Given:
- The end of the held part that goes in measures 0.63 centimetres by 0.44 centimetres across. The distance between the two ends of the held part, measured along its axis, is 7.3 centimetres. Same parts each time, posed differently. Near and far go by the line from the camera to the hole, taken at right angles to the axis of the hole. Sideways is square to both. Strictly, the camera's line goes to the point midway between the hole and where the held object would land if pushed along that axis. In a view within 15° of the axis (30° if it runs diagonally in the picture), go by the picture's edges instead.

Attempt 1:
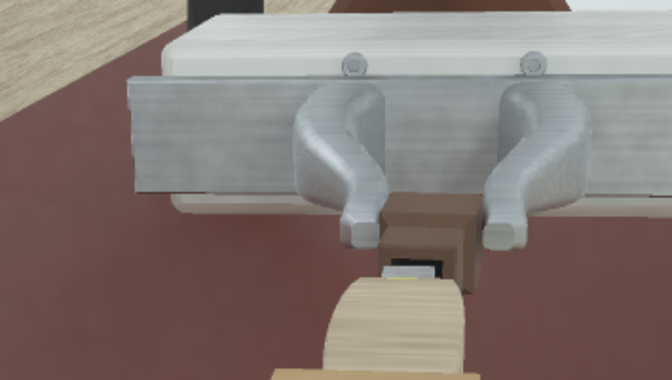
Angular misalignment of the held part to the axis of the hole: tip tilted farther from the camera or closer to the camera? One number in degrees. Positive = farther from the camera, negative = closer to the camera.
2
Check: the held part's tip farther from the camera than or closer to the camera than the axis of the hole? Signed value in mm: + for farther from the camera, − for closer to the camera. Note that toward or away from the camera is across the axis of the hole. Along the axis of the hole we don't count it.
-1.2
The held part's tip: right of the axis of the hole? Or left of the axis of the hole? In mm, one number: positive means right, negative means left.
-0.6
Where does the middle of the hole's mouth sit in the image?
(416, 276)

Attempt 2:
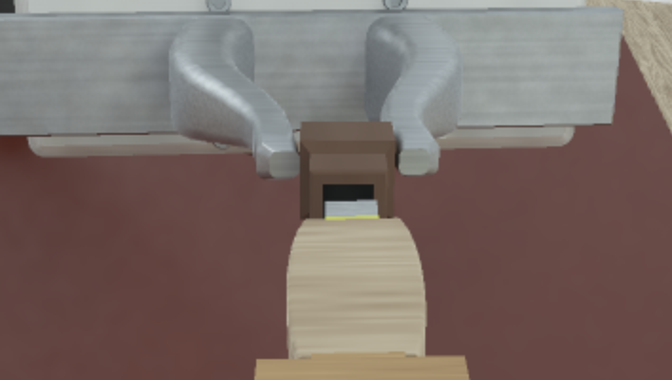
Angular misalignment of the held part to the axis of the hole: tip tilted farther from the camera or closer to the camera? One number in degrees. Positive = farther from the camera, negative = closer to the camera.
-5
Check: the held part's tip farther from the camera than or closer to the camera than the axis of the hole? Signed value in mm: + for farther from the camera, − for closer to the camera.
-1.7
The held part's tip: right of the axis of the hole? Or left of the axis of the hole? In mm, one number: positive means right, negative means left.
0.2
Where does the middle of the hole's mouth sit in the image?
(348, 202)

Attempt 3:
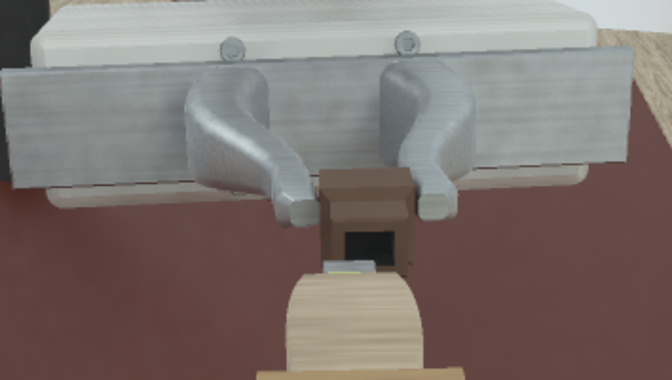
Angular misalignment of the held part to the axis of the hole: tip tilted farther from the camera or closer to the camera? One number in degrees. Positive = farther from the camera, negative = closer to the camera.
0
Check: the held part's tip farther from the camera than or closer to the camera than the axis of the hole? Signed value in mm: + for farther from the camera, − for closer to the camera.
0.3
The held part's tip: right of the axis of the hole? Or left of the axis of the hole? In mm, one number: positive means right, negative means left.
-3.0
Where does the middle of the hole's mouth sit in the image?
(369, 249)

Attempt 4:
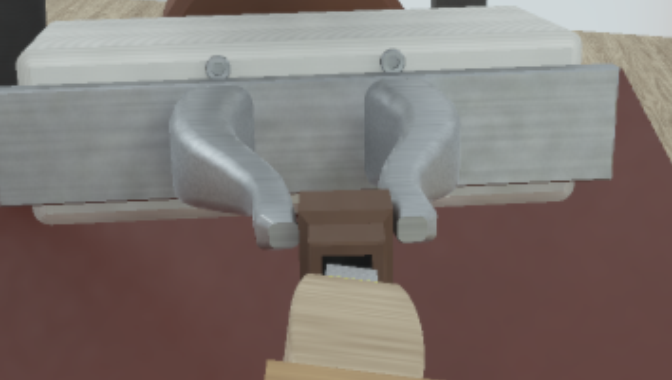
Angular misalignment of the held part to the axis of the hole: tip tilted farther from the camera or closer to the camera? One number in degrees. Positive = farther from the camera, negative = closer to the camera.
1
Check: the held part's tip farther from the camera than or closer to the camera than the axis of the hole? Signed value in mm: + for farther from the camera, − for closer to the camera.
-1.7
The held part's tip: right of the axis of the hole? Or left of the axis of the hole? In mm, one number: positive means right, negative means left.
0.2
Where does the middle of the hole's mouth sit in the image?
(347, 272)

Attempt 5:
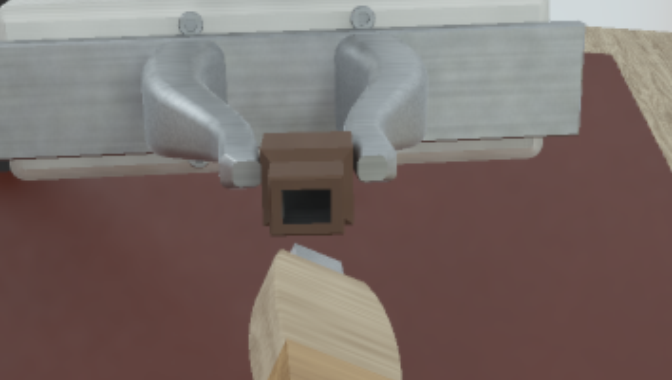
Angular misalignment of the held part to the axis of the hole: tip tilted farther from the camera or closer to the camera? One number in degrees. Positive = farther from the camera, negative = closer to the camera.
-1
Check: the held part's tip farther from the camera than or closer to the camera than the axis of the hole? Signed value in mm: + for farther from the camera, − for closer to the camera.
3.3
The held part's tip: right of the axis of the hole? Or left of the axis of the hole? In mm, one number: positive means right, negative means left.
0.9
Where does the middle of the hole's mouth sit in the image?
(306, 206)

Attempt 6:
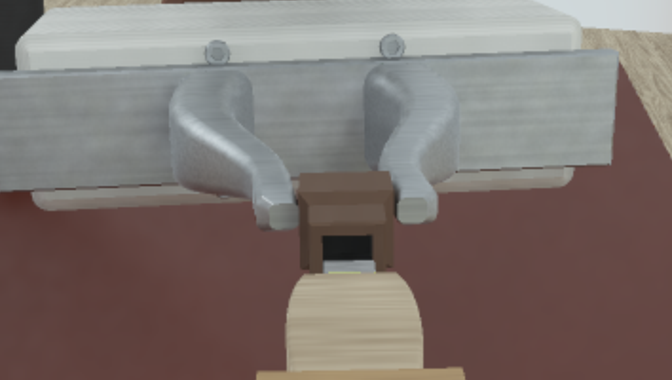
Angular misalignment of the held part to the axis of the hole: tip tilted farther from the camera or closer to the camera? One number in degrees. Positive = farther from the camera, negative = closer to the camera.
0
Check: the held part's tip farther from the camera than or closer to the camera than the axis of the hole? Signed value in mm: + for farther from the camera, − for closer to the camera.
0.0
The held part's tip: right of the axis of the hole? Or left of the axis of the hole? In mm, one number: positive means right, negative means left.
0.0
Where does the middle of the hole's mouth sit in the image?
(347, 253)
